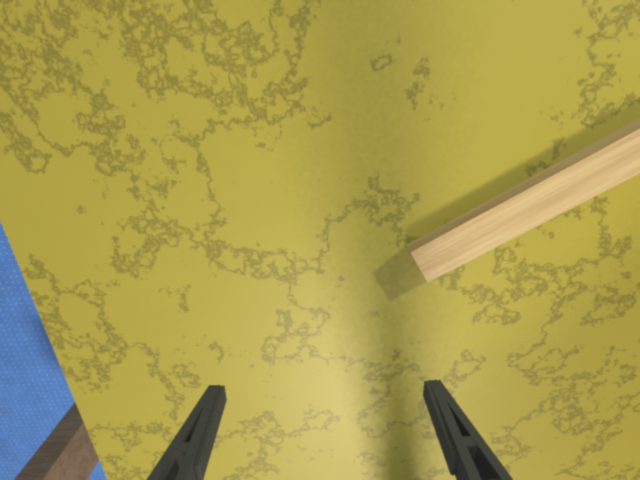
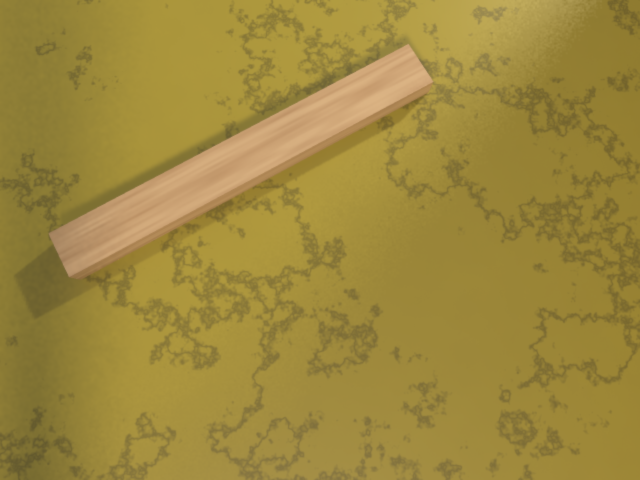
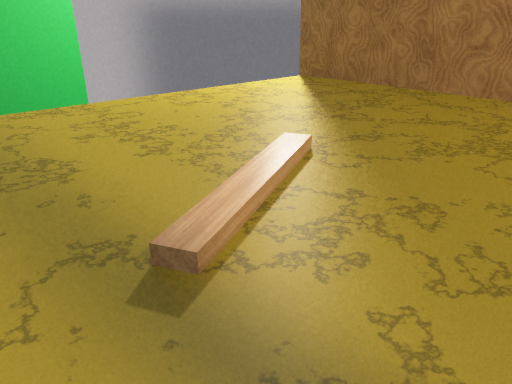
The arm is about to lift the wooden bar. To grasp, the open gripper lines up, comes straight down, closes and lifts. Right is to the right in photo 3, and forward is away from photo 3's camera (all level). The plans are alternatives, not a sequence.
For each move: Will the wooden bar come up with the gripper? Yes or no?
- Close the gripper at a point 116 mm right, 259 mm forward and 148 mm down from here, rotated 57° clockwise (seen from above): No
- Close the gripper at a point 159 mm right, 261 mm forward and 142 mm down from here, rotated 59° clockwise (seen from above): Yes
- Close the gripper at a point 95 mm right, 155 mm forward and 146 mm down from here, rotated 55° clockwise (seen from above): Yes
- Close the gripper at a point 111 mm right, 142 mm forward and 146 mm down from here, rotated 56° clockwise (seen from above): Yes
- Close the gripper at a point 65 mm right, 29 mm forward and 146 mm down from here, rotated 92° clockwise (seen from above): No
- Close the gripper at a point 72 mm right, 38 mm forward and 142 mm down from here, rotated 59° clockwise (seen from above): Yes
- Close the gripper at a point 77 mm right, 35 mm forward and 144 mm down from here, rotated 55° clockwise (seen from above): Yes
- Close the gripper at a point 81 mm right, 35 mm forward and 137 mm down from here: No
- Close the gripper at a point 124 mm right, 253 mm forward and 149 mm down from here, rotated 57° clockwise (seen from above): No
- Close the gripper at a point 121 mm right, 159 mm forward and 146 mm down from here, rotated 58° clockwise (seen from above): Yes
